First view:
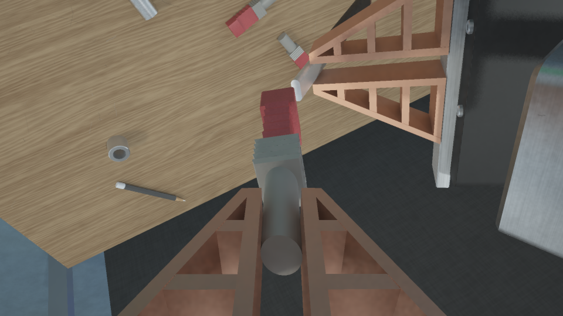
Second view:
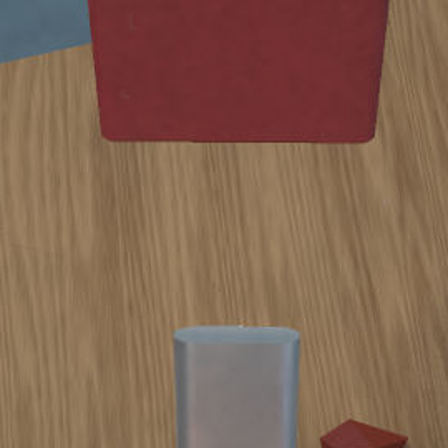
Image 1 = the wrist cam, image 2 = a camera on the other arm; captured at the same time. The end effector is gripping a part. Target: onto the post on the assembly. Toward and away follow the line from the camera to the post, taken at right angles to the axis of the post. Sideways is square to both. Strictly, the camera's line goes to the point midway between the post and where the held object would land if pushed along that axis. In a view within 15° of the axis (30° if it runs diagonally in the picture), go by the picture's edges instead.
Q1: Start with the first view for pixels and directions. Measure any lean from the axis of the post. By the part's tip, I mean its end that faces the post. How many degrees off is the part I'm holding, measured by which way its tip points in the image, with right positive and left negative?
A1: -16°
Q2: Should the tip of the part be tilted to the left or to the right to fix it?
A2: The tip should be tilted to the right.
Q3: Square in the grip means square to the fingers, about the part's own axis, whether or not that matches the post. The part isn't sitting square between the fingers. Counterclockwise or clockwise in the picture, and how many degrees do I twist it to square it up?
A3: Clockwise, 9°
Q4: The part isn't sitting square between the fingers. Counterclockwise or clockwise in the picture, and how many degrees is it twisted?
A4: Counterclockwise, 9°
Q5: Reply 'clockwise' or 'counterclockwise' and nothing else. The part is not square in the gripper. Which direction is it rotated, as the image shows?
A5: counterclockwise
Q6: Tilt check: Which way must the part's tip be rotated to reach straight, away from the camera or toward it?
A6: The tip must be rotated 15° toward the camera.
